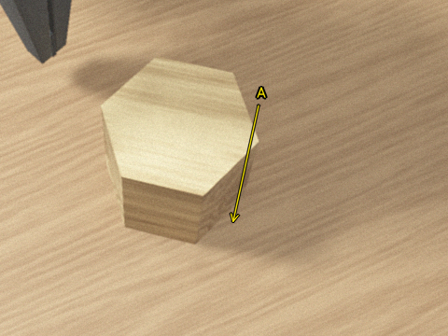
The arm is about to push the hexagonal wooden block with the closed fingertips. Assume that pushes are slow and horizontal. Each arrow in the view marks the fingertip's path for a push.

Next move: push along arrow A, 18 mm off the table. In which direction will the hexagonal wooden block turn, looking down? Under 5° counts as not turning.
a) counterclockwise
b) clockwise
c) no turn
b

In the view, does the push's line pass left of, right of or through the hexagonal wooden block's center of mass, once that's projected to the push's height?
Right of it

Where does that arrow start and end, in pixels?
From [258, 105] to [233, 221]
